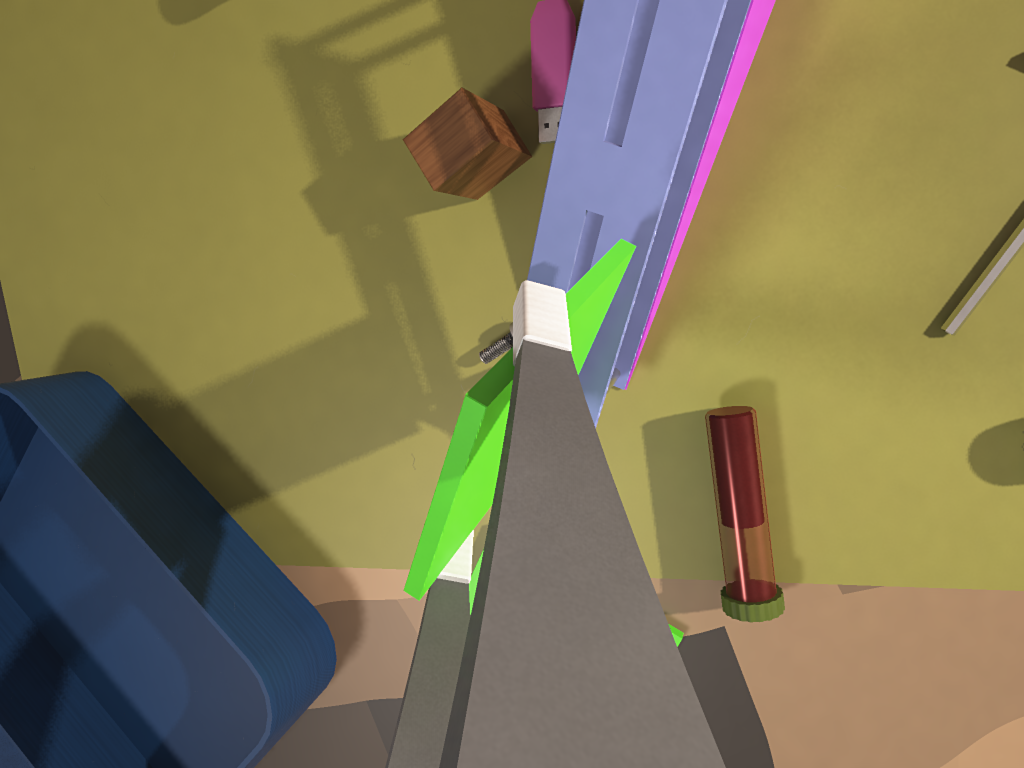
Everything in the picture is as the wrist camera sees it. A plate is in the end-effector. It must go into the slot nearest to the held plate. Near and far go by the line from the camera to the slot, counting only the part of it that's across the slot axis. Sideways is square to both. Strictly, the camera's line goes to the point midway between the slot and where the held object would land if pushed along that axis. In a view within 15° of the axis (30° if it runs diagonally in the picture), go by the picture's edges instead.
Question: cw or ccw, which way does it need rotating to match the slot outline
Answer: ccw
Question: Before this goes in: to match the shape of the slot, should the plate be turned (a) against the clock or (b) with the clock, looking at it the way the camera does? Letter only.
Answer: a
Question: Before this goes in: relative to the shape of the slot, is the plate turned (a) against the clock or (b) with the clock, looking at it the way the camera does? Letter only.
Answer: b
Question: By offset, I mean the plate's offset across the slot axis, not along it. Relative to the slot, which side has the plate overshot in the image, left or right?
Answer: Right
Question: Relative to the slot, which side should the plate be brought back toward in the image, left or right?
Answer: Left
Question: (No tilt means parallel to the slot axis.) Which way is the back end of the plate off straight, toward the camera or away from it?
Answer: Away from the camera, by 2.4°.
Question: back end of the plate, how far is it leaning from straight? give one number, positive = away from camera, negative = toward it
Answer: +2.4°
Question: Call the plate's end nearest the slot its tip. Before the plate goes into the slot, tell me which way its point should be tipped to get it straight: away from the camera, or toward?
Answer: Away
